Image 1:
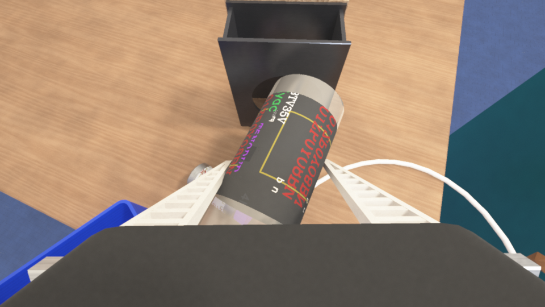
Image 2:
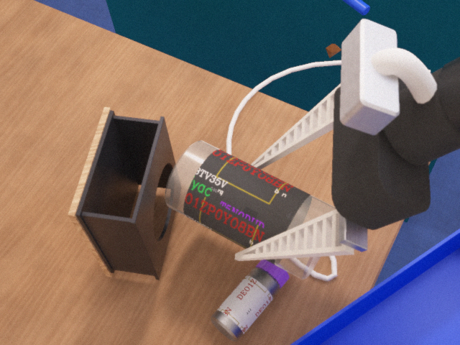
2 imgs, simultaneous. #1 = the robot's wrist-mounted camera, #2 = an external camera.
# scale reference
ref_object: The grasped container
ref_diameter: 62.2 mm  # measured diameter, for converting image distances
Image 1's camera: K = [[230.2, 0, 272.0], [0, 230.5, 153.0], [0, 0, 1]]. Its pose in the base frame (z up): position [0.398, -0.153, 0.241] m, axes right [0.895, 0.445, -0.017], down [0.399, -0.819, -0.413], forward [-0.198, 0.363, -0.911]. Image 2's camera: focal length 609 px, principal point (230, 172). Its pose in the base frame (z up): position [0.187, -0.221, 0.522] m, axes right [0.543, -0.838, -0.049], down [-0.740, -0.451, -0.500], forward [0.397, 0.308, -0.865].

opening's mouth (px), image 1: (286, 101)
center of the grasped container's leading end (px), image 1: (308, 100)
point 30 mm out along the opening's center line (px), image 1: (285, 127)
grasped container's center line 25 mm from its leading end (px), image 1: (297, 124)
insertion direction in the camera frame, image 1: [0.06, -0.91, 0.41]
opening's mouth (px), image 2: (164, 202)
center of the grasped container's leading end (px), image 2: (184, 173)
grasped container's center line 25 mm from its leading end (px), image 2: (209, 186)
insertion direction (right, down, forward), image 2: [-0.98, -0.12, 0.13]
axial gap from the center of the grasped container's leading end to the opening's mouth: 17 mm
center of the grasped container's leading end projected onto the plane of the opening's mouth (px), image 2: (165, 170)
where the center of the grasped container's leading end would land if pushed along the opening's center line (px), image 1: (308, 85)
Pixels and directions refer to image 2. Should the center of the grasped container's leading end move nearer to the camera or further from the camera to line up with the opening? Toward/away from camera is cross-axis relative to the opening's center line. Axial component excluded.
further
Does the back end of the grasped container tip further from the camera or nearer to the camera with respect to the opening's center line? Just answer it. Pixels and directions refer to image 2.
nearer
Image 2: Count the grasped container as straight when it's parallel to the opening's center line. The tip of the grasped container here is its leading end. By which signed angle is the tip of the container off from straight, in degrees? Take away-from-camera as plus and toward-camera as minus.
+9°
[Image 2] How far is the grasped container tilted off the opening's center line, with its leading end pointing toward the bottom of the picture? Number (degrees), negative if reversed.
-19
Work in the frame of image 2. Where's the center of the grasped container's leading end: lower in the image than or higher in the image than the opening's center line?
higher
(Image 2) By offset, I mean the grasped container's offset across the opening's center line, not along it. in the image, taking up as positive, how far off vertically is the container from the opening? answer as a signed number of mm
+27 mm
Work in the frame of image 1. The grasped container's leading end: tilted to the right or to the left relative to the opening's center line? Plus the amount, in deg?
21° right
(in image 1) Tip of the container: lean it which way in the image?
Left
